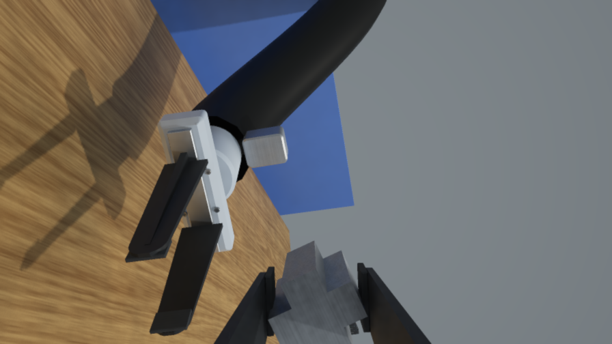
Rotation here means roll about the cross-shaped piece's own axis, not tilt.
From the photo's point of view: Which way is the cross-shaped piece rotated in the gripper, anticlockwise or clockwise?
anticlockwise
